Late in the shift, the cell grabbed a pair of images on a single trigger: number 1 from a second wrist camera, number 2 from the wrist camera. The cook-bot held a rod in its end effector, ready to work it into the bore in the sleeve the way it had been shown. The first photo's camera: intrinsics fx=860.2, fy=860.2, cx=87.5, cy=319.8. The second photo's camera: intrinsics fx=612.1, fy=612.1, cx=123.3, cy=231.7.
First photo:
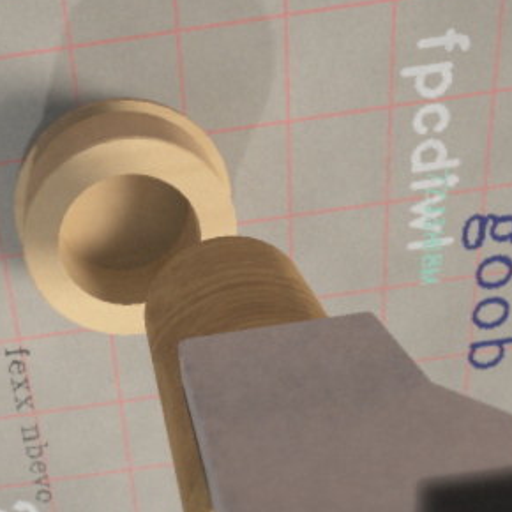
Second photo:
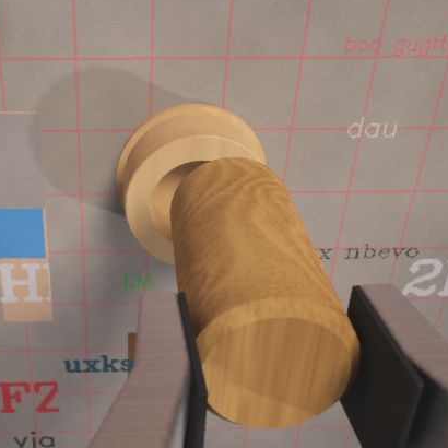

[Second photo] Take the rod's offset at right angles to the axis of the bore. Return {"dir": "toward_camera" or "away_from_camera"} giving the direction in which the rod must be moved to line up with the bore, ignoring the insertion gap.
{"dir": "away_from_camera"}
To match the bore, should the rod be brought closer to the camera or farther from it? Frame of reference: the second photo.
Farther
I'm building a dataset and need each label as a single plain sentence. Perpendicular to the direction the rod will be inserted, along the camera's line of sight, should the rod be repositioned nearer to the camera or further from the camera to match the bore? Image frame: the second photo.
It should be repositioned further from the camera.
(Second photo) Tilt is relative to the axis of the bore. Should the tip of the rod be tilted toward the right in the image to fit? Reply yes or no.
no
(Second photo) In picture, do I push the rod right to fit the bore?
No
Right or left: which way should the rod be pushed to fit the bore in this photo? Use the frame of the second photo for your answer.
It should be pushed to the left.
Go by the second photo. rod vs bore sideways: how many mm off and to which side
6.6 mm, right
